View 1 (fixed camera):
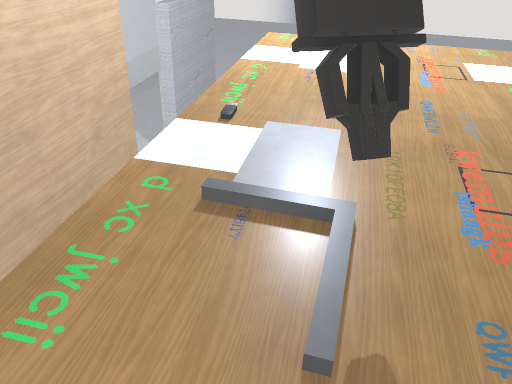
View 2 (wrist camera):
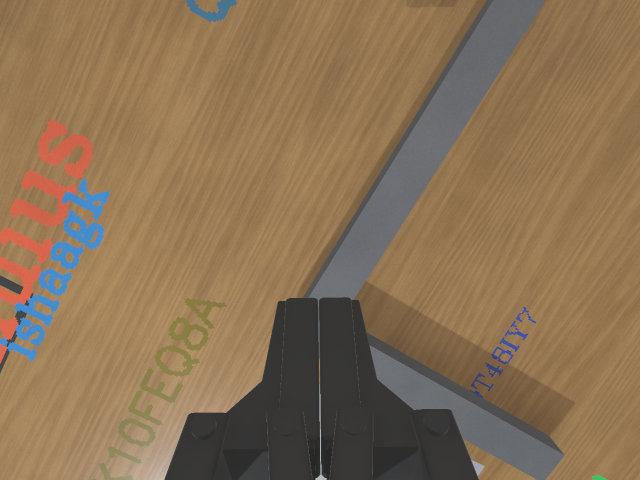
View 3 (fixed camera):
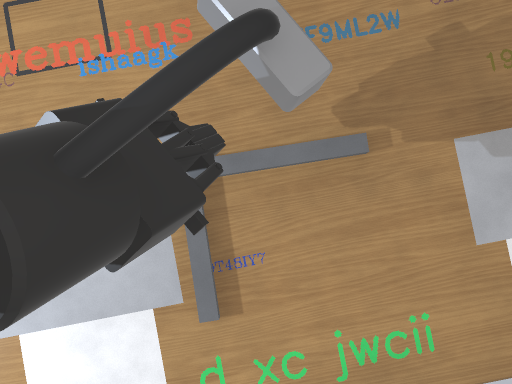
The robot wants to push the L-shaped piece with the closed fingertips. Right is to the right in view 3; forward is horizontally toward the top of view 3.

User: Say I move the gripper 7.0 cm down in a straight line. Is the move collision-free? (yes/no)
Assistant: no
